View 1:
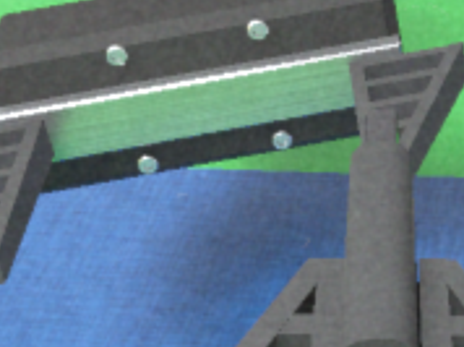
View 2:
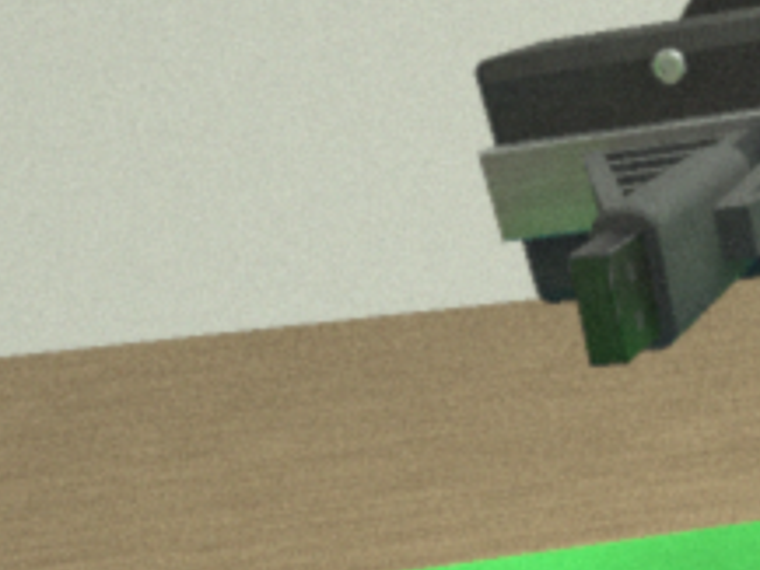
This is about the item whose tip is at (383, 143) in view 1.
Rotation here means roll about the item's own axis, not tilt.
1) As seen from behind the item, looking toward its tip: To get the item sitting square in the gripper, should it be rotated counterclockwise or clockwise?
Clockwise
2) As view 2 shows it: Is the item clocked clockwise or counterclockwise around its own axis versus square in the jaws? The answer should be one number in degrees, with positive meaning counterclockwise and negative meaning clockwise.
-4
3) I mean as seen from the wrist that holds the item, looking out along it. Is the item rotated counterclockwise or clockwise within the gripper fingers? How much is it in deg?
Counterclockwise, 4 degrees
